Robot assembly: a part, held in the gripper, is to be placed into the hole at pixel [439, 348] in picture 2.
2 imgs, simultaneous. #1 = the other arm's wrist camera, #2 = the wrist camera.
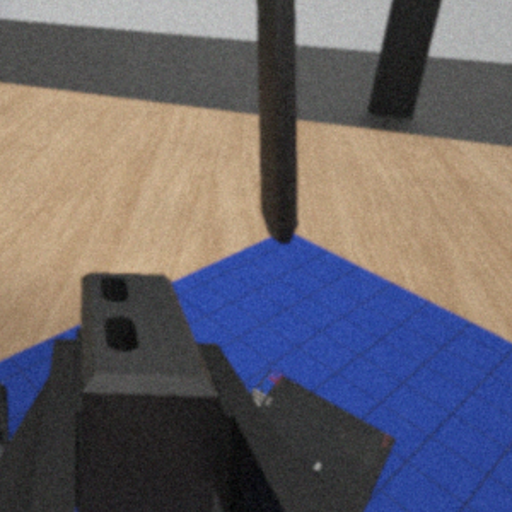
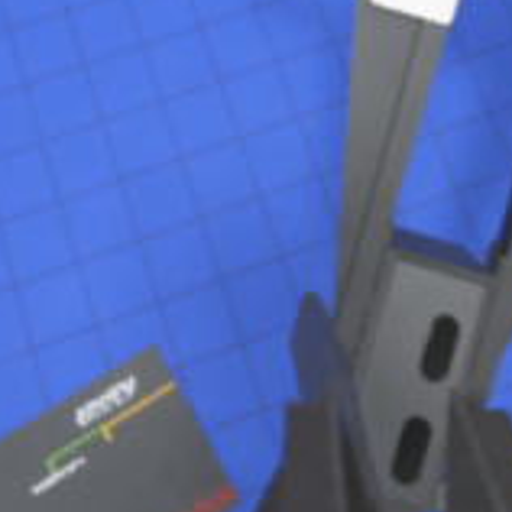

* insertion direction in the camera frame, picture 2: [0.02, 0.09, 1.00]
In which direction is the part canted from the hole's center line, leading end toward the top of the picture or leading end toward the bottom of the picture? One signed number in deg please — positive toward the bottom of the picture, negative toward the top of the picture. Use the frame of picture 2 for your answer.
-1
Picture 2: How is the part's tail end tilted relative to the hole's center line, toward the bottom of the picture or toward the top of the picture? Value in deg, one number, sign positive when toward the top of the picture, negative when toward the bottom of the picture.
-1
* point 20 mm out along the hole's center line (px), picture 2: [452, 373]
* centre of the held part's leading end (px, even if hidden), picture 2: [303, 318]
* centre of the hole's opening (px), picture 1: [121, 332]
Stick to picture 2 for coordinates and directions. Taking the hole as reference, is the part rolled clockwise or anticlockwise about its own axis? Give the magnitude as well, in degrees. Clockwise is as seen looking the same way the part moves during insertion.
1 deg anticlockwise
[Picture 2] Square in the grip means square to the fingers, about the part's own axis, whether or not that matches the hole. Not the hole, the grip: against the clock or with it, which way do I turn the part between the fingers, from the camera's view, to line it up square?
against
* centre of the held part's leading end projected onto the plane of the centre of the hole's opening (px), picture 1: [272, 341]
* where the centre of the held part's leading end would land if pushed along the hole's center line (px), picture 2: [304, 297]
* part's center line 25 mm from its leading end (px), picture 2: [314, 351]
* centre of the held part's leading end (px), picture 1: [278, 237]
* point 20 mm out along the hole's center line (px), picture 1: [124, 237]
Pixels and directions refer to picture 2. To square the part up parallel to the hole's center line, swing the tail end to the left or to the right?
left
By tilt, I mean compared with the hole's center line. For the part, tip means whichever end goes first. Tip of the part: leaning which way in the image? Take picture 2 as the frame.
Left
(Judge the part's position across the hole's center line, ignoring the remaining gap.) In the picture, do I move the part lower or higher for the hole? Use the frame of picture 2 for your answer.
Move it lower in the picture.
